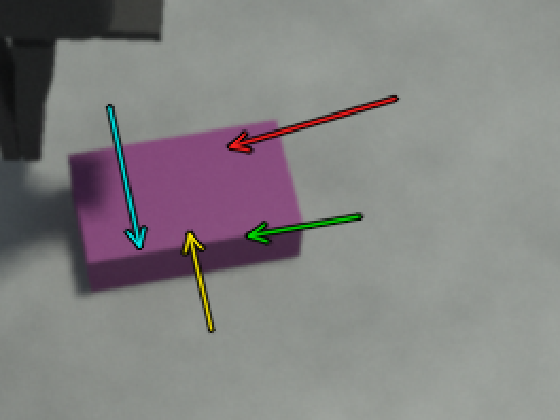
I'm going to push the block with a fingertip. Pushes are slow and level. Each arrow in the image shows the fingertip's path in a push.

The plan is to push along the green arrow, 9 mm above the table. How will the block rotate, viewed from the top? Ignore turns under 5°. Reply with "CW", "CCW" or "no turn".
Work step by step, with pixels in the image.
The push goes from (359, 216) to (249, 235).
In the image, it goes mostly left.
The center of mass is at (184, 205).
The push's line passes below the center of mass.
Pushing left, below the center of mass, turns it clockwise.
Answer: CW
